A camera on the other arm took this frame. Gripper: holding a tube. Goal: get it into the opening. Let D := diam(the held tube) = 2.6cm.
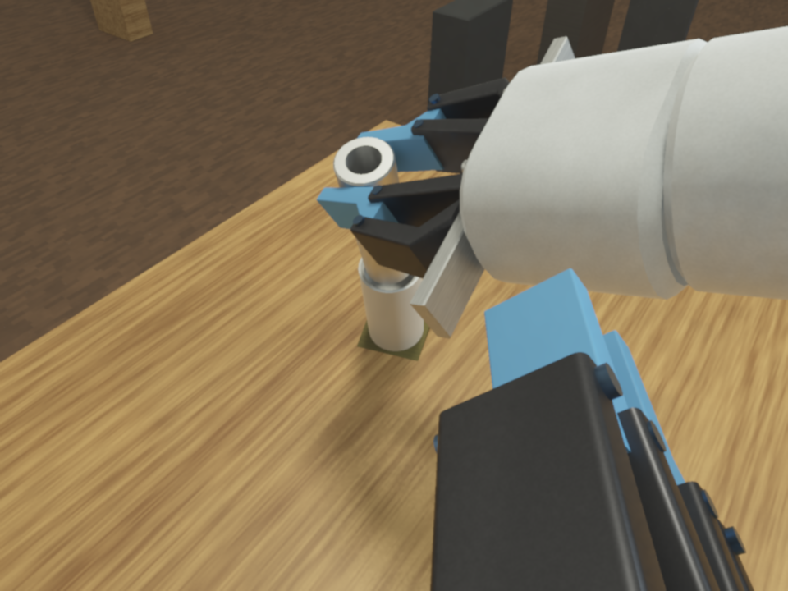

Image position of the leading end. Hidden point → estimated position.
(389, 263)
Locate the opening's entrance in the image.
(390, 266)
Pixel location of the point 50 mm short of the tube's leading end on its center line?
(375, 206)
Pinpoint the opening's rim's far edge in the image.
(388, 246)
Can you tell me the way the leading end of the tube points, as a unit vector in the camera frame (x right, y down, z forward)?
[0.12, 0.47, 0.87]
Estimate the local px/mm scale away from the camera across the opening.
1.5
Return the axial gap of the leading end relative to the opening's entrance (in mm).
4 mm
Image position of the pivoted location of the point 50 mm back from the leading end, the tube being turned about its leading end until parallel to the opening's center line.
(382, 198)
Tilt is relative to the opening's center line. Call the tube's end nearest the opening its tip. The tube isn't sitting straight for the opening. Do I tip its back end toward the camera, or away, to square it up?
Away
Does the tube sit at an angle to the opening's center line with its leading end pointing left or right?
Right
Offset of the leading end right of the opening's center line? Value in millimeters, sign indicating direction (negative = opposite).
0
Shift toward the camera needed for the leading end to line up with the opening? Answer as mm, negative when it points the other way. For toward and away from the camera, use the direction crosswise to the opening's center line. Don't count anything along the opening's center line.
0
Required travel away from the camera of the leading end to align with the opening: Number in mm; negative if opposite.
0
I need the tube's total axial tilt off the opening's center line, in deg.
6.6°
